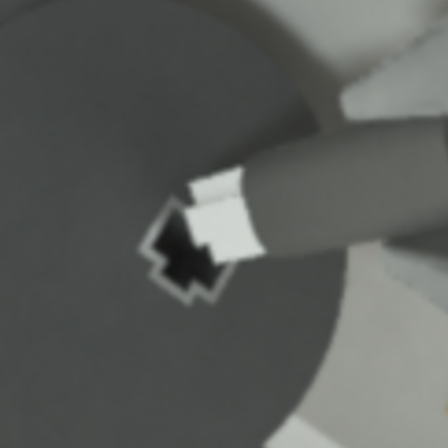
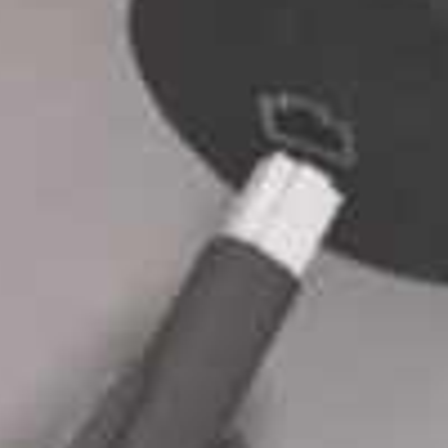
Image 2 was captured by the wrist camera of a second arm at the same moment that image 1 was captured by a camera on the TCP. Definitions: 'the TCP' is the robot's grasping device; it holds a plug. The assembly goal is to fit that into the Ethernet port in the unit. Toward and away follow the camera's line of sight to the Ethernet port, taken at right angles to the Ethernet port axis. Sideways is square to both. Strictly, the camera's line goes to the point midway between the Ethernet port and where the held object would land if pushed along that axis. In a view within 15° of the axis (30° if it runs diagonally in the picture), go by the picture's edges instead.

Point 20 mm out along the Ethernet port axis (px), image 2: [241, 234]
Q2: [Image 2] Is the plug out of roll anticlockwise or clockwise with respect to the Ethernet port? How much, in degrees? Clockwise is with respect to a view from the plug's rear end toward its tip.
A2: 39° clockwise
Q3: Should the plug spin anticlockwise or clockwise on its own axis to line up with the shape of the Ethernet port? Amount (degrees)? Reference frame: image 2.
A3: 39° anticlockwise
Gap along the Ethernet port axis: 4.8 mm
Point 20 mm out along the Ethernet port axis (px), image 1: [262, 250]
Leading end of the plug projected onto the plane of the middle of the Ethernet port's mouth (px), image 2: [317, 154]
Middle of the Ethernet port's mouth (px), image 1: [192, 250]
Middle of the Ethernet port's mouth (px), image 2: [307, 130]
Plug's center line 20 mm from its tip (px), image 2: [238, 292]
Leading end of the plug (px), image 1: [220, 216]
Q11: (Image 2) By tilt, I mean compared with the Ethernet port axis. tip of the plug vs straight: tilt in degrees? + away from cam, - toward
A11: -7°
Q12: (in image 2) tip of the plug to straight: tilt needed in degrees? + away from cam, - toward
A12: +7°
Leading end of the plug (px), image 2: [302, 177]
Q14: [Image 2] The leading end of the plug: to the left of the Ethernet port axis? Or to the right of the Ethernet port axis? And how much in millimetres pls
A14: 3.0 mm right
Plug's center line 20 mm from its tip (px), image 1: [303, 196]
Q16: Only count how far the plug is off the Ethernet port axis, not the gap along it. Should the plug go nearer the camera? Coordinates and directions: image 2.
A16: Yes
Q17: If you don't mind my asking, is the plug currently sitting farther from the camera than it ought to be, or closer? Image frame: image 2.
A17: farther
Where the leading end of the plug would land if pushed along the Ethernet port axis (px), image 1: [204, 217]
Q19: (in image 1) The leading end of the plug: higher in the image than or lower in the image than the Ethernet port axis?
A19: Higher
